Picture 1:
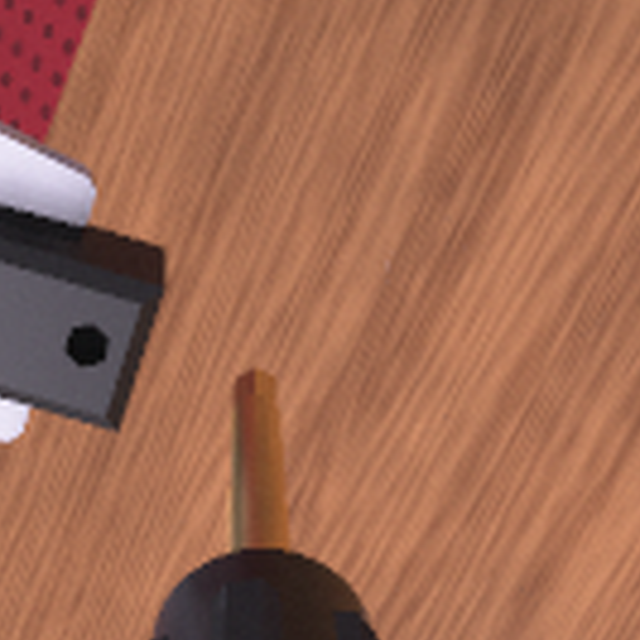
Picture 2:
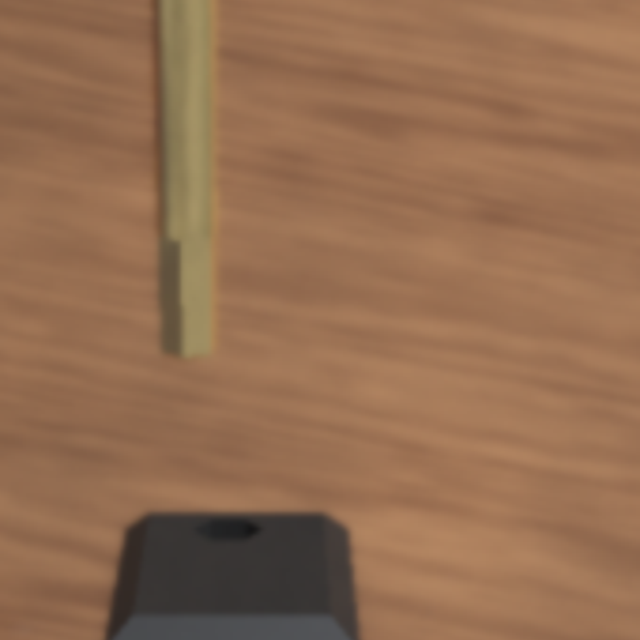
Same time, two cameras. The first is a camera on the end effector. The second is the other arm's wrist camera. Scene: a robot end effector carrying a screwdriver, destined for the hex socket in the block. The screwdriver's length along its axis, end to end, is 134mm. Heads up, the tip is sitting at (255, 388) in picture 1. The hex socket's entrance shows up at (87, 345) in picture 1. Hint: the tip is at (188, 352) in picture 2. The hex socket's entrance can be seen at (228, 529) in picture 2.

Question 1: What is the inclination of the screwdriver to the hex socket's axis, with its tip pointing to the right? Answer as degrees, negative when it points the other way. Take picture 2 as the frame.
0
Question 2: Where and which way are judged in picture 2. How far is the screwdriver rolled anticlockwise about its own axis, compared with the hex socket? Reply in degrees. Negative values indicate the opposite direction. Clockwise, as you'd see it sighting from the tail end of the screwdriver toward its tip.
20
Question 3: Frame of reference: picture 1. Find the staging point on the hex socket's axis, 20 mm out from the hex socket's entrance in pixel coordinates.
(76, 401)
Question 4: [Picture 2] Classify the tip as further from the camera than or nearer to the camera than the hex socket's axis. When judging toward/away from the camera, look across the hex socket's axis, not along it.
further
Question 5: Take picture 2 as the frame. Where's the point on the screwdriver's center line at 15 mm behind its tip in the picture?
(186, 171)
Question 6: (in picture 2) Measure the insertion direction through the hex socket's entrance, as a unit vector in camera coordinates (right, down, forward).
[0.00, 0.93, 0.38]
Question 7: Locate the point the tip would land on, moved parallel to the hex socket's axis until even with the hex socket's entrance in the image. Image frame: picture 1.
(251, 363)
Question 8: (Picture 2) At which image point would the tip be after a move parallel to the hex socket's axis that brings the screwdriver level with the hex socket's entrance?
(190, 459)
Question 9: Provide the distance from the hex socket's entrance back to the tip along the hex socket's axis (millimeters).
9.2
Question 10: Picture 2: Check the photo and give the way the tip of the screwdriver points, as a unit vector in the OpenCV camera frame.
[0.00, 0.91, 0.42]
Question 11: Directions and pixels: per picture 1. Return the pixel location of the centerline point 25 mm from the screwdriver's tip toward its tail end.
(257, 468)
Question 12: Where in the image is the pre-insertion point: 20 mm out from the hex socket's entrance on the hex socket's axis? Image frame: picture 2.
(226, 271)
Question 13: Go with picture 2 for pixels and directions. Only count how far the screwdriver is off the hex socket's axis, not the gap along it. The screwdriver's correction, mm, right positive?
3.0 mm
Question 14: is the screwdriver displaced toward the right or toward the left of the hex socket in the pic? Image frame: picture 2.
toward the left
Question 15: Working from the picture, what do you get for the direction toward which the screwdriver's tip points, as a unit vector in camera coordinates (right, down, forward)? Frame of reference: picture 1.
[-0.04, -0.37, 0.93]
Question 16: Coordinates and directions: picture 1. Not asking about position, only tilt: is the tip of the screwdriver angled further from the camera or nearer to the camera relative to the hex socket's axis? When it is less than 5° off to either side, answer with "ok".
ok
